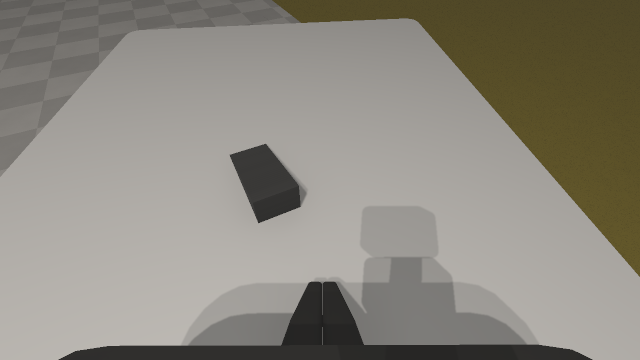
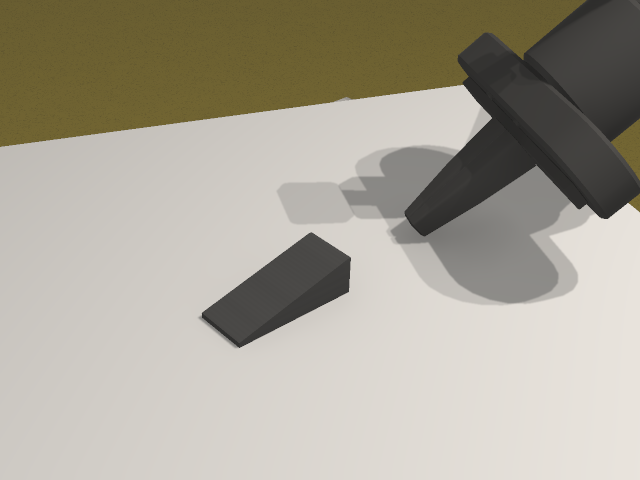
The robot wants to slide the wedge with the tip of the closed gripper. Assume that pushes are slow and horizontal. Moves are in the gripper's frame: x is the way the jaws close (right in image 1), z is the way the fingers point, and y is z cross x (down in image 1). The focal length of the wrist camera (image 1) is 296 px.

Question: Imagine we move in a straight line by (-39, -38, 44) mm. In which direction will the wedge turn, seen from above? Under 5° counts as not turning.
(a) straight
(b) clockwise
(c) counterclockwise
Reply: b

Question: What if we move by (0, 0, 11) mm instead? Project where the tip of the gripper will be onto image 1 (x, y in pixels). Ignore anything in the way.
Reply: (322, 283)

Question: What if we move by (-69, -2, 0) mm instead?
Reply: (189, 288)
